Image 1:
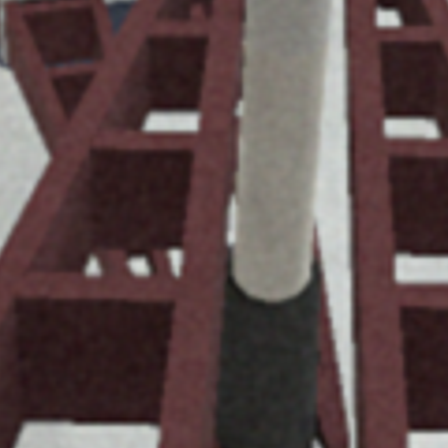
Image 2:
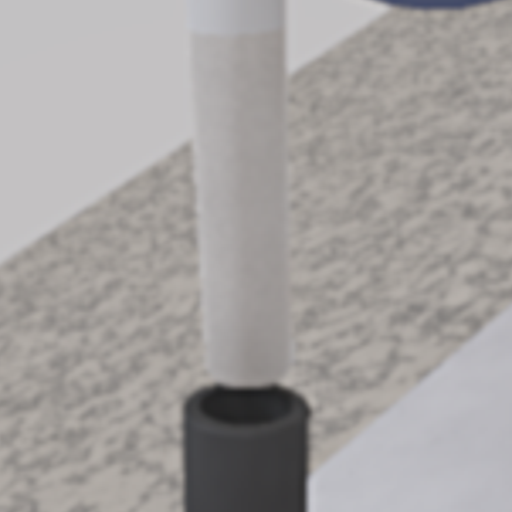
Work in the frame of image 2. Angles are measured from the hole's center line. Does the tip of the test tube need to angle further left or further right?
Further left

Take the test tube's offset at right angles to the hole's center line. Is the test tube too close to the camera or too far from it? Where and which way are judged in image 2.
Too far
